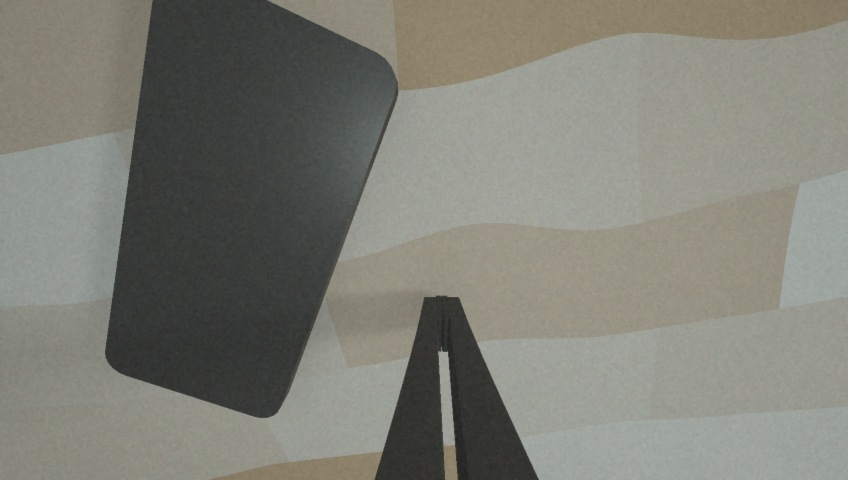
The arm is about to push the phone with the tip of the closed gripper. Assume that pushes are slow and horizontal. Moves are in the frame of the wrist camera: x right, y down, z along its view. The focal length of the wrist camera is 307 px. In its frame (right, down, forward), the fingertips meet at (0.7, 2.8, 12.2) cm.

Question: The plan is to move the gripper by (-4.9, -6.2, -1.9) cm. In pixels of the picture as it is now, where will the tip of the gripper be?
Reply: (297, 138)

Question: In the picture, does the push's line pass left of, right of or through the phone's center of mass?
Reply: Right of it

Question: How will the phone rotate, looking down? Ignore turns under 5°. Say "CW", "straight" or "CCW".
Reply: CCW
